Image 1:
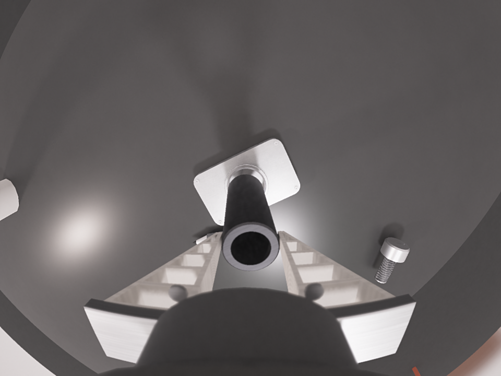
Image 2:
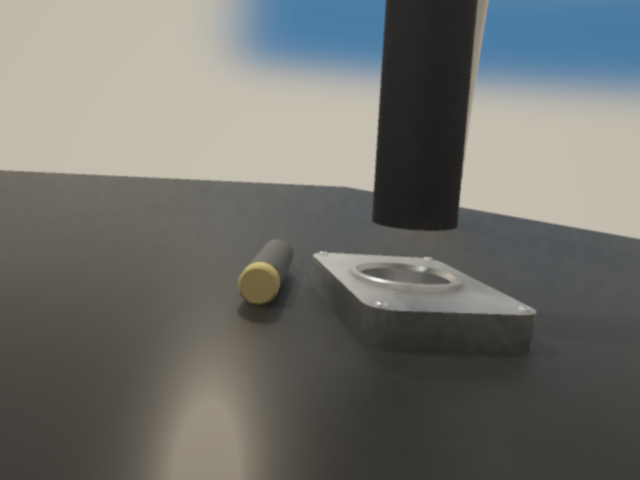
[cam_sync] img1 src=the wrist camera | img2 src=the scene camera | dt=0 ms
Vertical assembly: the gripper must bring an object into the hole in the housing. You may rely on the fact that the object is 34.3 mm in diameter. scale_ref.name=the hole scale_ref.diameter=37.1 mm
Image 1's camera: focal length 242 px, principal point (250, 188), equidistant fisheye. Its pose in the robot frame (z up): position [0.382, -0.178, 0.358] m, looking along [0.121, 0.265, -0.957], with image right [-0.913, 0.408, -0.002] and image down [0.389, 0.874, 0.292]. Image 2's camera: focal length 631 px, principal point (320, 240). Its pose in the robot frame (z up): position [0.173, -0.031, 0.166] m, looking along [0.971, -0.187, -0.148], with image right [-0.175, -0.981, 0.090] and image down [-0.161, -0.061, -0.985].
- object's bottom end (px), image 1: (245, 191)
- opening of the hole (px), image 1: (246, 186)
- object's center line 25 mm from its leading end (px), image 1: (246, 201)
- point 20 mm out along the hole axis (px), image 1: (246, 192)
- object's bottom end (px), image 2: (414, 223)
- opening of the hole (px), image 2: (405, 272)
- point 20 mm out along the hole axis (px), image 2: (411, 224)
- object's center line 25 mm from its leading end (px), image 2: (419, 160)
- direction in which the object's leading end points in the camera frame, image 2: [-0.05, 0.98, 0.19]
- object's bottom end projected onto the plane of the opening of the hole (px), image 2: (408, 272)
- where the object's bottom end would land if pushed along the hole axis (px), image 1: (245, 185)
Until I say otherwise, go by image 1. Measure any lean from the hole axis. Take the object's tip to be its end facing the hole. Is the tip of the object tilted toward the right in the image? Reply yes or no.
no
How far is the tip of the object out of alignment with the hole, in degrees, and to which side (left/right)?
3.2 degrees, left
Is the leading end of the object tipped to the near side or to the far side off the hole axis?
near side
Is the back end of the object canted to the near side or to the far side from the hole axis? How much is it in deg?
1.5° to the far side
